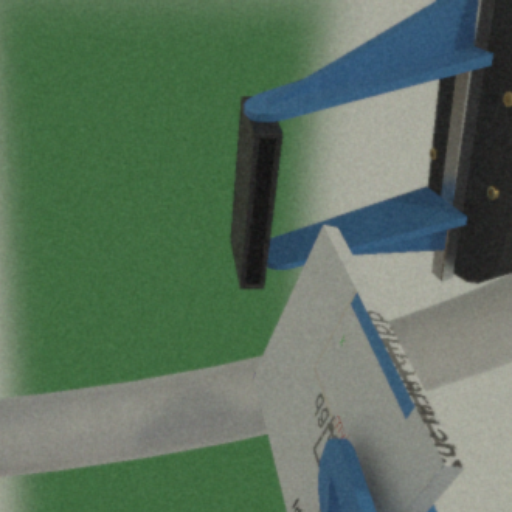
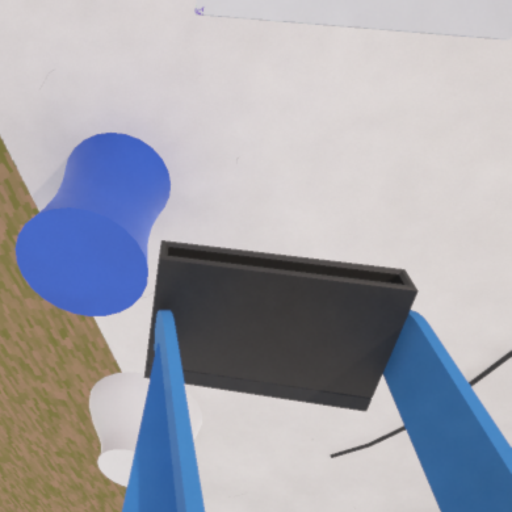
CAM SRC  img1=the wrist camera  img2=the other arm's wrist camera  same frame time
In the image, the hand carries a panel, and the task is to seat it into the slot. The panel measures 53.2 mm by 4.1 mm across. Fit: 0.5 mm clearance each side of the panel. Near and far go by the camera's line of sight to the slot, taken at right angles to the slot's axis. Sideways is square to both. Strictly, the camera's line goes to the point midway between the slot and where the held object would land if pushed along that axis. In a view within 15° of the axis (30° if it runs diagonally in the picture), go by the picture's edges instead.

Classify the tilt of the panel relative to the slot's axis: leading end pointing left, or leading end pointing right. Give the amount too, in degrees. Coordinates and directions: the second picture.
0.7 deg right

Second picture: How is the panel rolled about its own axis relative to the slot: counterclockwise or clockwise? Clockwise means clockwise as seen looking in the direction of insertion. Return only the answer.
clockwise

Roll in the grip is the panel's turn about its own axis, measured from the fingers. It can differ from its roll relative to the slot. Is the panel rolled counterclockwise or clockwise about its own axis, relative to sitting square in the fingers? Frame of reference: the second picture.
clockwise

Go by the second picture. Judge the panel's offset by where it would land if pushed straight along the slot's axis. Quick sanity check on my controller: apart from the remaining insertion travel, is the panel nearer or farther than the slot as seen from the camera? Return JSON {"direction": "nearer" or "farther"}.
{"direction": "nearer"}

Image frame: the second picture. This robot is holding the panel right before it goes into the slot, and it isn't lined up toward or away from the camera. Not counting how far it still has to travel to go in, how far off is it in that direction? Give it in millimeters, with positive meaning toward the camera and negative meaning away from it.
+2.7 mm

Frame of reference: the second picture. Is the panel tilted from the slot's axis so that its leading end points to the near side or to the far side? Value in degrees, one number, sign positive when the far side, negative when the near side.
+2.6

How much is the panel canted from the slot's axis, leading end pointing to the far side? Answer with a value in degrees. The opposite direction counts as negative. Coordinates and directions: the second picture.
+2.6

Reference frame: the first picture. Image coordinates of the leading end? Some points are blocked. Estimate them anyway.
(291, 308)

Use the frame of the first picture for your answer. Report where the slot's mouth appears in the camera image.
(259, 218)

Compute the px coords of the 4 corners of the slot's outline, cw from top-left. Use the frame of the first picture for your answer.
(260, 140), (276, 140), (259, 285), (245, 285)

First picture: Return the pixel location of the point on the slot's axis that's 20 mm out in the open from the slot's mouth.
(268, 246)

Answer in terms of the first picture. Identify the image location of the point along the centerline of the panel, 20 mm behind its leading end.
(307, 352)

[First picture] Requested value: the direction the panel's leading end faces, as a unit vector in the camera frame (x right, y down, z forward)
[-0.05, -0.66, 0.75]

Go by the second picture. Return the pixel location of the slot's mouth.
(282, 262)

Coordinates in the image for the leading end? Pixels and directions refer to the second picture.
(338, 24)

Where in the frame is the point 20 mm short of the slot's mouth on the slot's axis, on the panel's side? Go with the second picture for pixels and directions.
(303, 184)

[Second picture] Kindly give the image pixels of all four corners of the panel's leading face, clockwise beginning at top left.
(194, 14), (200, 12), (505, 36), (509, 40)

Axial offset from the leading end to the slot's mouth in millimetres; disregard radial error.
52.3 mm

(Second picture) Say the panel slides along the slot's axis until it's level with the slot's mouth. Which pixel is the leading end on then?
(276, 267)

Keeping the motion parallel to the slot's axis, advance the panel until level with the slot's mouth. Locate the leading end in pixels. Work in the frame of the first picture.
(266, 223)

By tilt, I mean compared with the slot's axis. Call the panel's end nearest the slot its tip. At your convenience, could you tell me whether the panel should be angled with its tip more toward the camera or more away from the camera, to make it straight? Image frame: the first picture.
Away

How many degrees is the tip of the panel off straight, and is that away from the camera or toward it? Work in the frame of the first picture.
2.1°, toward the camera
